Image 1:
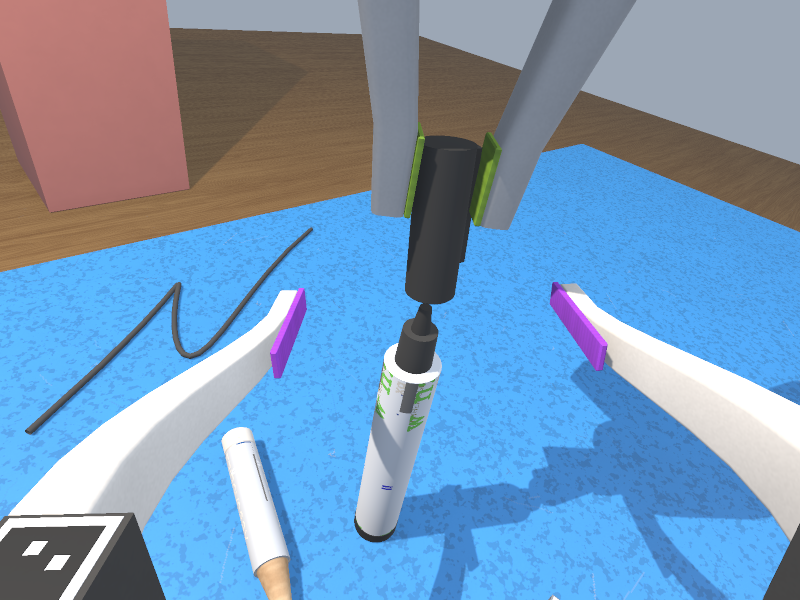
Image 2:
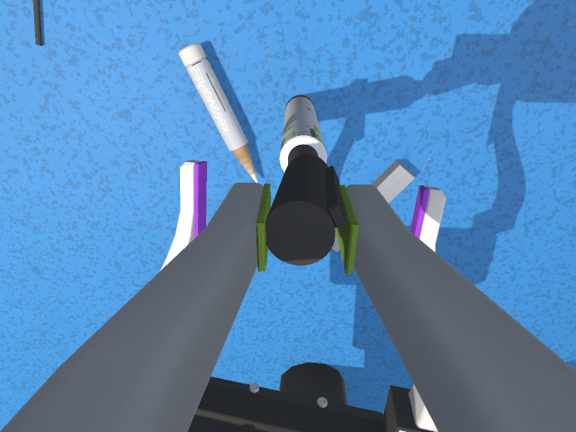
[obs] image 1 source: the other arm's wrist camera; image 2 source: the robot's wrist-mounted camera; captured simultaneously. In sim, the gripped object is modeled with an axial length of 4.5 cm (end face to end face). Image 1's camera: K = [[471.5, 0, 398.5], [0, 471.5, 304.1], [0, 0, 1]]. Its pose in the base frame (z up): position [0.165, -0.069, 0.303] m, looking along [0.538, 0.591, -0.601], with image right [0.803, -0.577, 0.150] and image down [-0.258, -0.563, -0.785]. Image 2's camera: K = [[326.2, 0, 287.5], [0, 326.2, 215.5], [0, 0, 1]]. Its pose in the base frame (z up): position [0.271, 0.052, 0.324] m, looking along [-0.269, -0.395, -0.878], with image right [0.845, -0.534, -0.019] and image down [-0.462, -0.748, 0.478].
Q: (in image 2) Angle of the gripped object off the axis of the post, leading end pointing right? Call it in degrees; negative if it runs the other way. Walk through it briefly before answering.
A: Leading end at (307, 176)
30 mm back along its center line: (302, 208)
If it were straight, that would be at (311, 219)
The difference has a component of 7.6 px left
At about 3.84 px/mm, that's 7.6 / 3.84 = 2.0 mm
Its tail end leans asin(2.0 / 30) = 4° that way, so its leading end points right
Answer: +4
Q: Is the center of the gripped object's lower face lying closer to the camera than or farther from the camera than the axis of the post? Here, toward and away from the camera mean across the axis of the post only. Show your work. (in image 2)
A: Image 2: leading end at (307, 176), post at (304, 180)
Image 1: leading end at (429, 291), post at (426, 306)
Let g be the gap along the axis, d the offset away from image 2's camera, and s the offset to the right in image 2
s ≈ 1.1 mm
In image 2 it looks -1.2 mm out along the axis: 0.38 g + 0.92 d - 0.01 s = -1.2
In image 1 it looks 4.9 mm out along the axis: 0.8 g - 0.56 d + 0.2 s = 4.9
Solving: g = 3.8 mm, d = -2.9 mm
Answer: Closer
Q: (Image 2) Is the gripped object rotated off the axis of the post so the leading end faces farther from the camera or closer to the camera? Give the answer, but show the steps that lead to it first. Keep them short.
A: If it were straight, the gripped object would be seen about 22° from end-on
It's seen about 16° from end-on
Its tail end leans 22 - 16 = 6° closer to the camera, so its leading end points farther from the camera
Answer: Farther
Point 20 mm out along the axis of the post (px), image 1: (438, 252)
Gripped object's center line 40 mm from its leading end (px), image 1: (445, 162)
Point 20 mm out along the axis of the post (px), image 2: (306, 205)
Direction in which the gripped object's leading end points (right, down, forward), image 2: [0.10, -0.39, 0.92]
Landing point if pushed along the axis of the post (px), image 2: (307, 172)
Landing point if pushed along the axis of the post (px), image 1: (427, 301)
